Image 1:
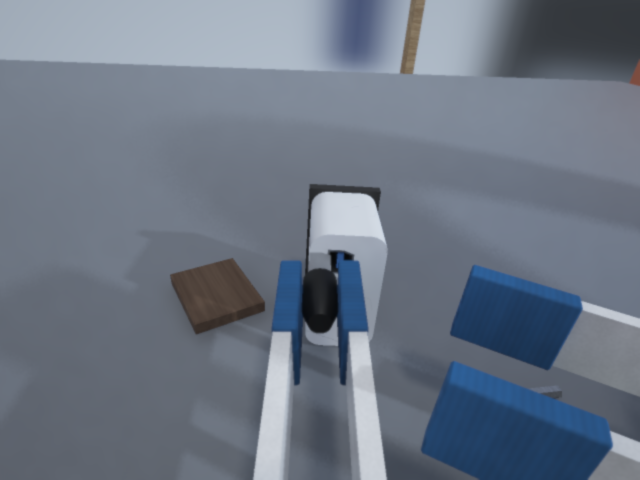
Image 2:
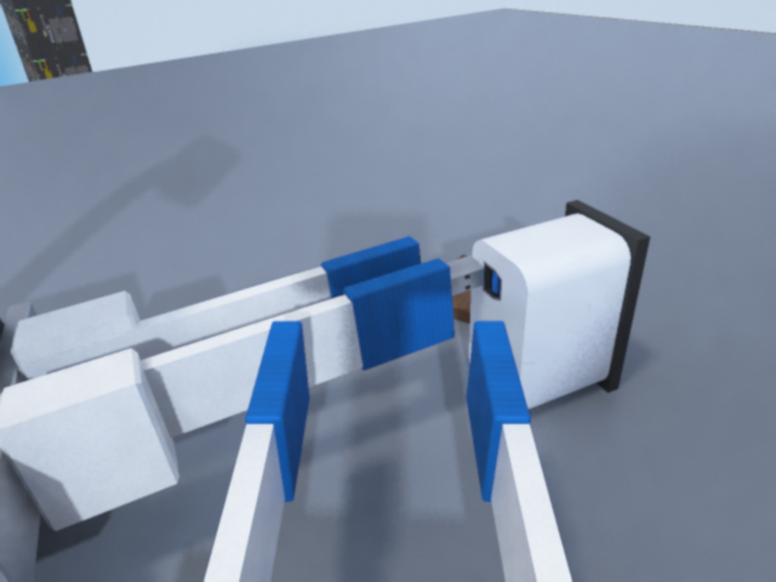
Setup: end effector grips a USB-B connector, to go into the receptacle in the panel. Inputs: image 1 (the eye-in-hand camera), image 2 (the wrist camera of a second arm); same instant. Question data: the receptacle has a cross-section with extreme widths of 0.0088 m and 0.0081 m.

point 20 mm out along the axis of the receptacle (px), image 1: (343, 298)
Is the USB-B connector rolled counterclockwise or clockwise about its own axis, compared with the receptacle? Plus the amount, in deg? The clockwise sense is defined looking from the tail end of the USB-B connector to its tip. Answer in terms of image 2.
counterclockwise, 3 degrees
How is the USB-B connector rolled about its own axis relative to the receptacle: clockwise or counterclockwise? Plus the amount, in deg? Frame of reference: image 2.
counterclockwise, 3 degrees
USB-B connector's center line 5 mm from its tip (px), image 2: (463, 276)
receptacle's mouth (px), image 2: (492, 283)
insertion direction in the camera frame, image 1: [0.00, -0.52, 0.85]
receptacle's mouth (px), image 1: (340, 262)
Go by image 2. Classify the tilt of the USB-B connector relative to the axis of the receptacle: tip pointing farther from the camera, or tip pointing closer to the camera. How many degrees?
closer, 1 degree
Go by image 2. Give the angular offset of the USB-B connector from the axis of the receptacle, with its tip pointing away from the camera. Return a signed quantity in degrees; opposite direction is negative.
-1
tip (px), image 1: (320, 261)
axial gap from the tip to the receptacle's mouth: 0.3 mm
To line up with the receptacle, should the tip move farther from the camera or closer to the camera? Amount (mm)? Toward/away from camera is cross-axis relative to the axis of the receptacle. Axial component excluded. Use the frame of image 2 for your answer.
closer, 5.8 mm
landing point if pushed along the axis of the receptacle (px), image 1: (319, 260)
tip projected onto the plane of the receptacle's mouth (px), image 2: (478, 271)
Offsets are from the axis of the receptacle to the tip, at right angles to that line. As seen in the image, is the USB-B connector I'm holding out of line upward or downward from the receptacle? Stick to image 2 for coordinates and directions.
upward
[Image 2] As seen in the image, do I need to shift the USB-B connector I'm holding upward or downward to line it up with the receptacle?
downward
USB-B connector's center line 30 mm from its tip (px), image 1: (320, 322)
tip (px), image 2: (477, 271)
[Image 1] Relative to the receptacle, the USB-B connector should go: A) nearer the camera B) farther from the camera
B
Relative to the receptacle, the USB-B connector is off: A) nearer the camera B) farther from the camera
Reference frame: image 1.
A
